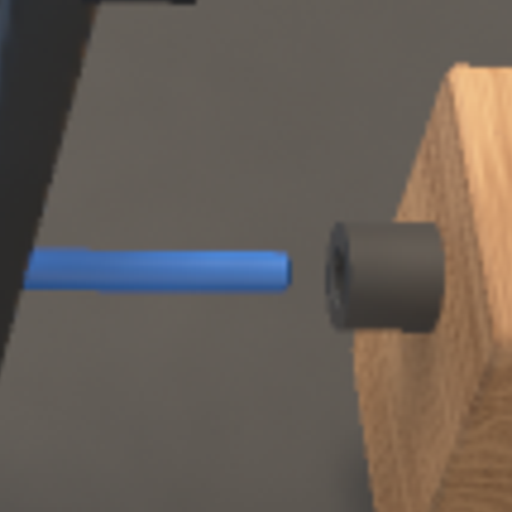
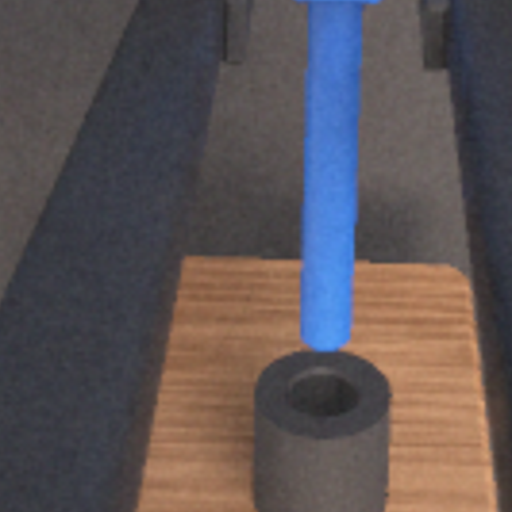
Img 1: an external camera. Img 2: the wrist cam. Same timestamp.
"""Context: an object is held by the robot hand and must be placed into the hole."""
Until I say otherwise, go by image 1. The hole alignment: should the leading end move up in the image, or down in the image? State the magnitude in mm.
down, 0.3 mm

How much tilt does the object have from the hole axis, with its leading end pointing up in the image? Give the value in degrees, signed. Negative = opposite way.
0
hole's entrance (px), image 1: x=338, y=276
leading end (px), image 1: x=289, y=273
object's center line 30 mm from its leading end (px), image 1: x=43, y=269
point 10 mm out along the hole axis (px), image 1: x=256, y=275
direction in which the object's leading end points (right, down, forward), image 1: [1.00, 0.01, -0.01]
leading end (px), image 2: x=325, y=340
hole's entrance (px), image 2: x=323, y=391
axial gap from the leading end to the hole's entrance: 6.0 mm
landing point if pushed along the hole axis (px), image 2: x=323, y=395
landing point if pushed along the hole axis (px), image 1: x=338, y=273
